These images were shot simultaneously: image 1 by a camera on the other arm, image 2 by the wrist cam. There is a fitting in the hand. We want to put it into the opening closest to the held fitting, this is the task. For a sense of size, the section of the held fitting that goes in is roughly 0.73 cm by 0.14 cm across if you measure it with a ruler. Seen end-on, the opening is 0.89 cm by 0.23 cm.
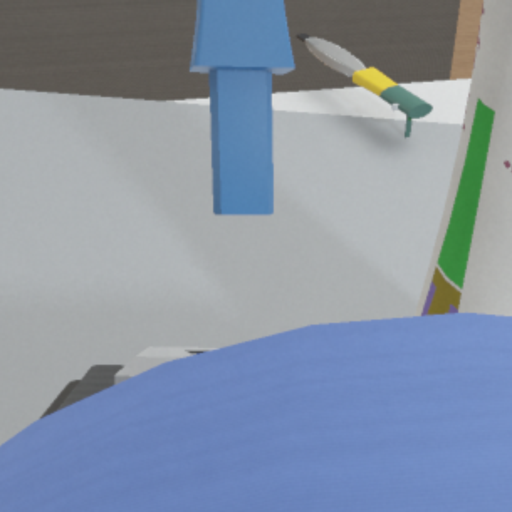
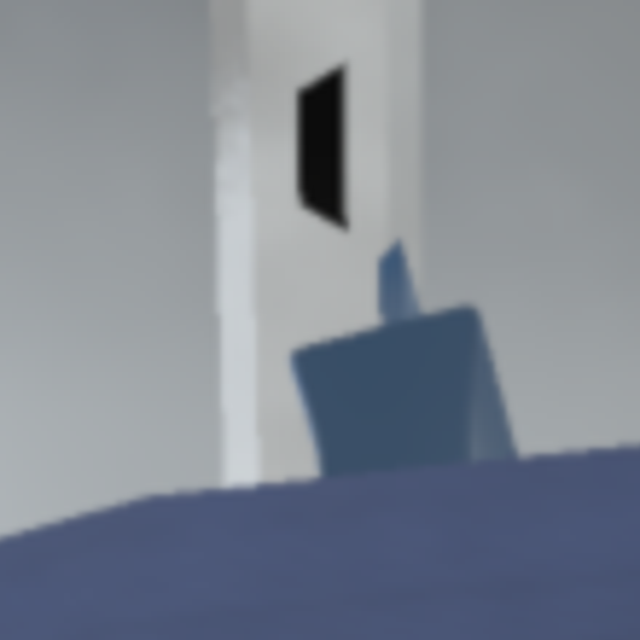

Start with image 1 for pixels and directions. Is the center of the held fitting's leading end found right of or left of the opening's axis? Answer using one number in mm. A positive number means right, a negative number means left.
3.2

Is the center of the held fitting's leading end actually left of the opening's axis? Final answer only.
No

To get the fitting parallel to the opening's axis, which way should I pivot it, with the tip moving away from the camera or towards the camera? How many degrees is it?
Towards, 0.9°

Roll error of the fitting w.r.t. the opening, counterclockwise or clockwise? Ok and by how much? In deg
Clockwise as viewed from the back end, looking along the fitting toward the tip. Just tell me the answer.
Counterclockwise, 14.5°

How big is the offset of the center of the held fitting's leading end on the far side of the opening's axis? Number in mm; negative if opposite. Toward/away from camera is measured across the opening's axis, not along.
3.4

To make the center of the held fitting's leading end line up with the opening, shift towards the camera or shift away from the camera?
Towards
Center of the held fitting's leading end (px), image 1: (244, 214)
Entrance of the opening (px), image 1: (220, 352)
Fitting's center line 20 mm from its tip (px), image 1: (240, 36)
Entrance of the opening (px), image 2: (322, 148)
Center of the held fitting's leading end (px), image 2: (405, 306)
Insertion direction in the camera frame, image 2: [-0.01, -0.53, 0.85]
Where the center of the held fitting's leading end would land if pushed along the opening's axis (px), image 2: (394, 193)
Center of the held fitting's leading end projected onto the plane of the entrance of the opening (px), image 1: (246, 347)
